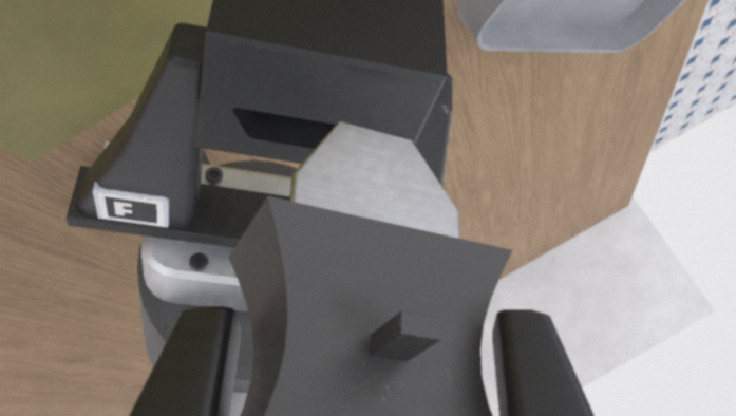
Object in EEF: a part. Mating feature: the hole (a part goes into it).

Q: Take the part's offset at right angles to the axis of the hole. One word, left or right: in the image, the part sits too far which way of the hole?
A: right

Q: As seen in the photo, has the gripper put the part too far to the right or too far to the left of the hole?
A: It has put it too far to the right.

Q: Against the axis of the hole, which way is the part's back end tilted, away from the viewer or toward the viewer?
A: away

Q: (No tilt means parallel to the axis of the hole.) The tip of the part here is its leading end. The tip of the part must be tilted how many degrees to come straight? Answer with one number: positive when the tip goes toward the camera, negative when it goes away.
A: -4°

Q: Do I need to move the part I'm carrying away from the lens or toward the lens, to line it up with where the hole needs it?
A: I need to move it away from the lens.

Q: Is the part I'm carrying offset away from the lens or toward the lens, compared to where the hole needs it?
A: It's offset toward the lens.

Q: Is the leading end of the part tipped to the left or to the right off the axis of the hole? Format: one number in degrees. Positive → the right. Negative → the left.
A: 0

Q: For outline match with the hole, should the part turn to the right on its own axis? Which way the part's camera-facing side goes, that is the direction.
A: no

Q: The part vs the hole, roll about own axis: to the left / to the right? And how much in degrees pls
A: right, 10°

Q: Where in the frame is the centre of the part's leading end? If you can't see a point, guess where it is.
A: [371, 137]

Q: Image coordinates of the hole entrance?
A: [307, 133]

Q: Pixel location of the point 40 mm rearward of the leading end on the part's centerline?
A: [365, 389]

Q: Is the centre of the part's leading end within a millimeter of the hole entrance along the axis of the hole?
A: no

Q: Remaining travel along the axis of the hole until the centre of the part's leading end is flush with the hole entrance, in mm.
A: 9.3 mm

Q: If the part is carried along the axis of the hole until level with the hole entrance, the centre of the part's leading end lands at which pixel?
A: [372, 93]
